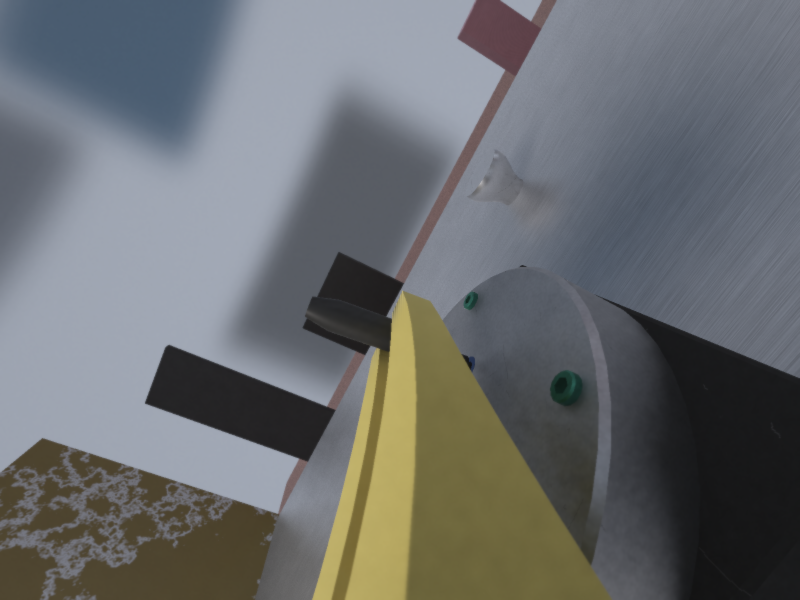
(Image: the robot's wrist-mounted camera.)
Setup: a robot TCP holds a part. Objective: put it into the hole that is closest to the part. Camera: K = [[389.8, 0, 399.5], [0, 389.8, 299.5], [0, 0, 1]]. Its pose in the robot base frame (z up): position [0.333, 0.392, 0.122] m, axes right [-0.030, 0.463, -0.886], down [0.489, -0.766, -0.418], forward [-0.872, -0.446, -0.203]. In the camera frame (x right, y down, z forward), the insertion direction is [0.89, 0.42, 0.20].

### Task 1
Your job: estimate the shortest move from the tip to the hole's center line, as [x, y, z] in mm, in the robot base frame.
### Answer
[-2.2, -3.1, 0.0]
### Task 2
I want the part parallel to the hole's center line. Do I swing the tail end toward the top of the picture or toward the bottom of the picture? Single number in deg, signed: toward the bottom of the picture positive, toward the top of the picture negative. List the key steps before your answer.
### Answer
Tip at [467, 362]
30 mm back along its center line: [368, 327]
If it were straight, that would be at [372, 319]
The difference has a component of 9.0 px toward the bottom of the picture
At about 3.7 px/mm, that's 9.0 / 3.7 = 2.4 mm
Its tail end leans asin(2.4 / 30) = 5° that way, so its tip points toward the top of the picture
=> -5
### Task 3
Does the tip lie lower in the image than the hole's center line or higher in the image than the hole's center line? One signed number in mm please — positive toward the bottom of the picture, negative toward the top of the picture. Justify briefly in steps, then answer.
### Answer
Tip at [467, 362], hole at [467, 368]
Gap along the axis ≈ 2.5 mm
Pushed straight in, it lands at [474, 365]
Its miss has a component of 5.0 px toward the top of the picture
Scale that way ≈ 3.45 px/mm
Offset = 5.0 / 3.45 = 1.4 mm
=> -1.4
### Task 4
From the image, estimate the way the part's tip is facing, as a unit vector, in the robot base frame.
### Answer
[-0.01, 0.09, -1.00]
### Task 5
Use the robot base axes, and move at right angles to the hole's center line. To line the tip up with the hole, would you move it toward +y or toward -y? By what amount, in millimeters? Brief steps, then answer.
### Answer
Move toward the bottom of the picture ≈ 1.5 mm, along [0.53, -0.85, 0.00]
Move further from the camera ≈ 3.5 mm, along [-0.85, -0.53, 0.00]
y: 1.5 × -0.85 + 3.5 × -0.53 = -3.1 mm
=> -y, 3.1 mm
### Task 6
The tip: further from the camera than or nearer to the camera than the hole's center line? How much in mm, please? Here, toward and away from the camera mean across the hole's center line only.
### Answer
nearer, 3.5 mm
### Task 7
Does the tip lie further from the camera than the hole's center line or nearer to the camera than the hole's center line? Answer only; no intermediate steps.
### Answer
nearer
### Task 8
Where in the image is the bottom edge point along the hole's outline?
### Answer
[465, 374]
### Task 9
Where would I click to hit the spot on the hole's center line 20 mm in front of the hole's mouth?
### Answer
[408, 341]
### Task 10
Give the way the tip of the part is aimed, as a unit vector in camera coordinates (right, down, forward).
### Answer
[0.92, 0.34, 0.17]
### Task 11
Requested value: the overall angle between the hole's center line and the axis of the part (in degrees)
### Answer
5°
